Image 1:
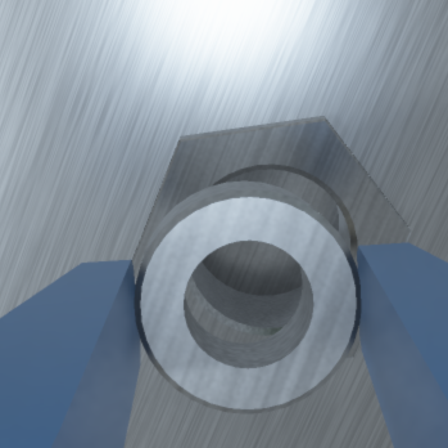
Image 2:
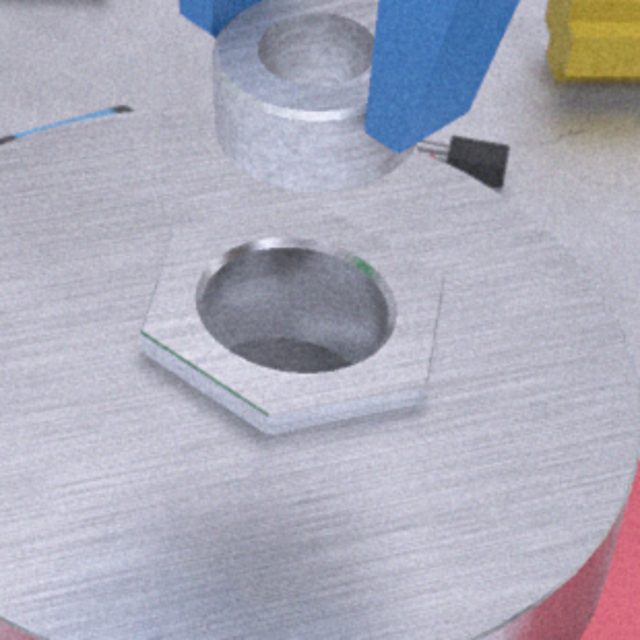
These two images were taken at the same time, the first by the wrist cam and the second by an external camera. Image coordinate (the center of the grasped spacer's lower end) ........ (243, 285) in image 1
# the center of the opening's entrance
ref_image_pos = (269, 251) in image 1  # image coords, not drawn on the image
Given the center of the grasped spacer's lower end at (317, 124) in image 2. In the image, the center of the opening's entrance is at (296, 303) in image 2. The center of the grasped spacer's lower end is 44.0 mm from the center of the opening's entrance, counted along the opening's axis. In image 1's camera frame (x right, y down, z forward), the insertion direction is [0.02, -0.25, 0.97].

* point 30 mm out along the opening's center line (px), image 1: (276, 298)
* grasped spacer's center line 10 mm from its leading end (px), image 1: (246, 298)
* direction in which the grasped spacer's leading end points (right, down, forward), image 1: [-0.02, -0.15, 0.99]
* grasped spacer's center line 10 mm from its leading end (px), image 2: (317, 72)
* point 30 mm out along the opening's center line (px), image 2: (314, 162)
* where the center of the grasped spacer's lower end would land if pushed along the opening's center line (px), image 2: (290, 336)
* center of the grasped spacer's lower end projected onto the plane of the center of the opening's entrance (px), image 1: (239, 219)

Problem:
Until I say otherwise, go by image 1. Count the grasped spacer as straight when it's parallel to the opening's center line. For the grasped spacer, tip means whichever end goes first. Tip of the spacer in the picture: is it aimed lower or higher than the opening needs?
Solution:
lower

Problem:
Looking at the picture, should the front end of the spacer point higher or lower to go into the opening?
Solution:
higher

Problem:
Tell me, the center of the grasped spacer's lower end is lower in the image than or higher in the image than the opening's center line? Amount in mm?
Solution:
higher, 6.4 mm
